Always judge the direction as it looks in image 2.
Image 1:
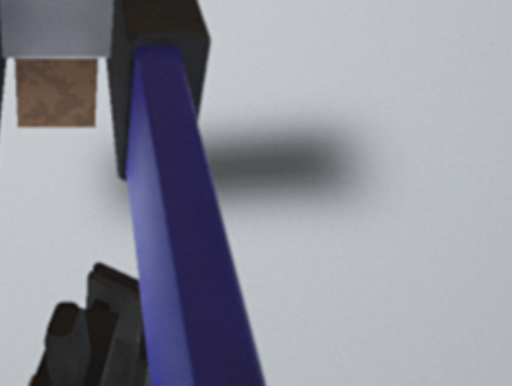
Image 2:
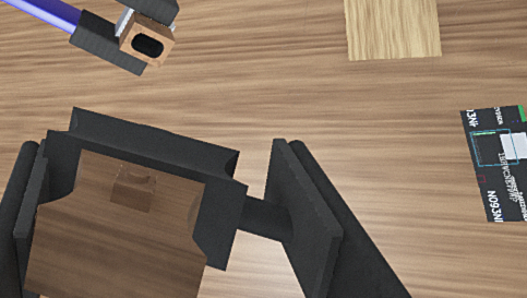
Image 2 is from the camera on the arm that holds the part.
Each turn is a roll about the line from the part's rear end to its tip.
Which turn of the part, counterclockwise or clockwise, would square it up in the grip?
counterclockwise

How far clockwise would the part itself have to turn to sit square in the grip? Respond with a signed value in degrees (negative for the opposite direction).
-12
